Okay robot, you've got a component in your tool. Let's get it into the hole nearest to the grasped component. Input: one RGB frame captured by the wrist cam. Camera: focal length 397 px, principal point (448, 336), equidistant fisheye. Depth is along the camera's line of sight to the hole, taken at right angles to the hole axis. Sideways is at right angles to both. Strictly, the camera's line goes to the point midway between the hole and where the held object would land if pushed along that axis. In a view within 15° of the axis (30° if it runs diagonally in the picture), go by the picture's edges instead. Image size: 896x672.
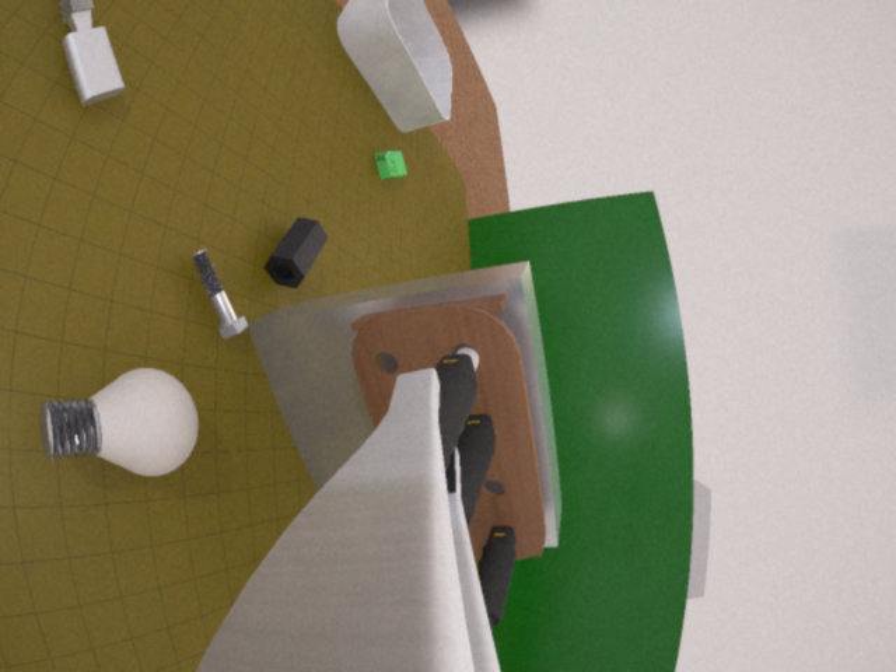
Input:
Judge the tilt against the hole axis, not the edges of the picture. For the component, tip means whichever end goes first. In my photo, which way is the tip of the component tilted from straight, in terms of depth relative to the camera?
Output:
Away from the camera
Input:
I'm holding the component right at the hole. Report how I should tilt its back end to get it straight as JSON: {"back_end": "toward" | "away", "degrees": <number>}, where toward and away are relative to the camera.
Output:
{"back_end": "away", "degrees": 2}
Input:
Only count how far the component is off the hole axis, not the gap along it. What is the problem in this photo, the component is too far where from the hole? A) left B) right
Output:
B
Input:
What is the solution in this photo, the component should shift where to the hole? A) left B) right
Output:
A
